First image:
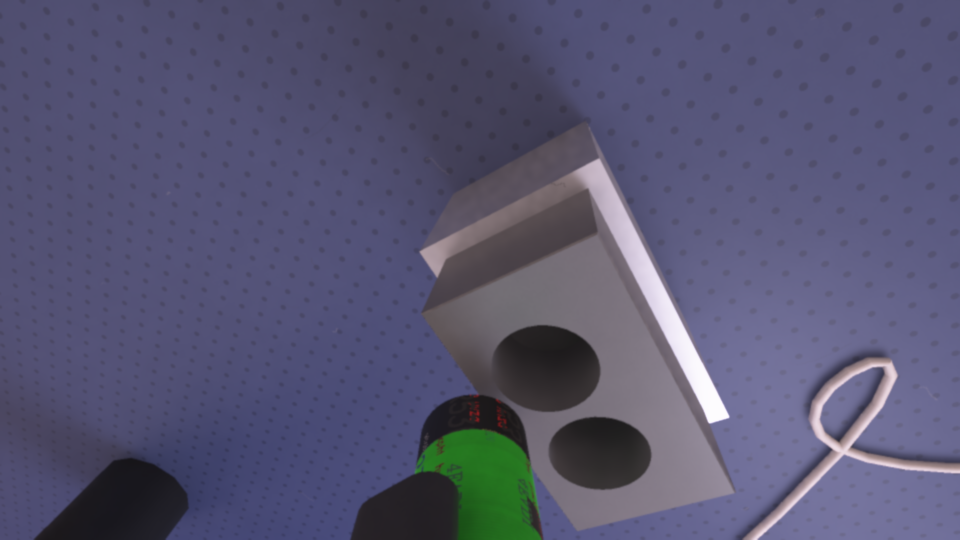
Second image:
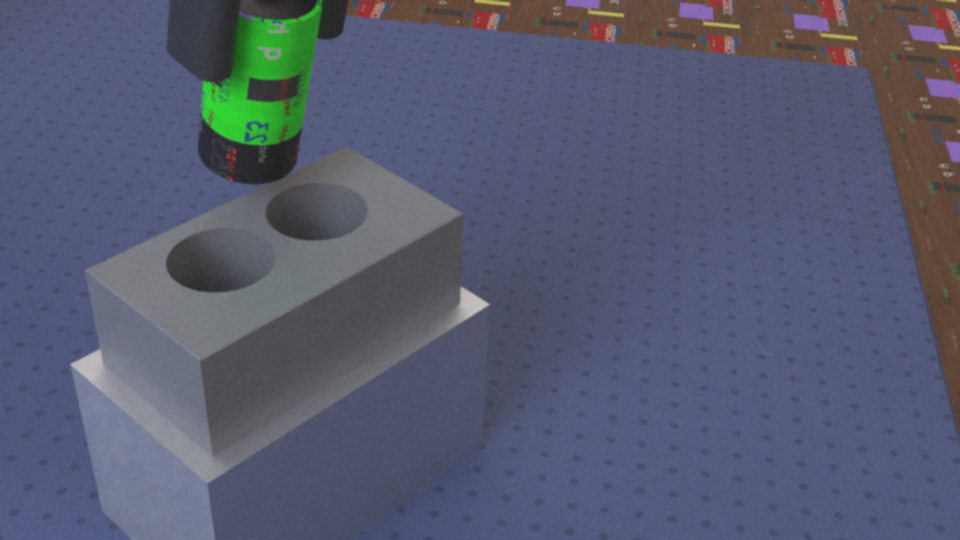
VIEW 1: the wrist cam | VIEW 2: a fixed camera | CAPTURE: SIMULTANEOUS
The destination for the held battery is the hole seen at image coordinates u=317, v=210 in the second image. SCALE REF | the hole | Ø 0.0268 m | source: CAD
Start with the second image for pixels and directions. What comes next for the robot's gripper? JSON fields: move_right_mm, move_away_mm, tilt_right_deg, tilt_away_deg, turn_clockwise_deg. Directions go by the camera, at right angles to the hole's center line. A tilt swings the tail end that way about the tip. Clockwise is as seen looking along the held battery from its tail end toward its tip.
{"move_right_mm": 17.0, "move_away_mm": -14.8, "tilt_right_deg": -10, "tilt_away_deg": 8, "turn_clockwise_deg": 0}

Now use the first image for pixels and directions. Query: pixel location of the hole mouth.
(544, 370)

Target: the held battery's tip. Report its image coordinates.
(473, 439)

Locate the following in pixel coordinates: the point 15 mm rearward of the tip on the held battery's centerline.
(473, 484)

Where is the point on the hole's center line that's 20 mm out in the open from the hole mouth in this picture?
(543, 431)

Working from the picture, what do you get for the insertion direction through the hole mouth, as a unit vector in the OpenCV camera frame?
[0.14, -0.43, 0.89]

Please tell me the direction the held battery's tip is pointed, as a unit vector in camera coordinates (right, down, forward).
[-0.01, -0.30, 0.96]

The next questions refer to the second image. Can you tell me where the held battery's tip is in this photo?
(247, 153)

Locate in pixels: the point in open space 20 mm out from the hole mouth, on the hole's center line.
(313, 145)

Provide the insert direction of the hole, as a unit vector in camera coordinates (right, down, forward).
[-0.05, 0.80, 0.60]

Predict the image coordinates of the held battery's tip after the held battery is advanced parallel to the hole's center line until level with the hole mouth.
(250, 183)

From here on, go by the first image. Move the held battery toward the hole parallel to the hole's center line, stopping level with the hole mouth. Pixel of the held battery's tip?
(478, 411)

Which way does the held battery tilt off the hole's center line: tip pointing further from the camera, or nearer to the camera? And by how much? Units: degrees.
9° further

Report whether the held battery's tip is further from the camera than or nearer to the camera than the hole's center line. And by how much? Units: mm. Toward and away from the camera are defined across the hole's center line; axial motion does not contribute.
16.3 mm further
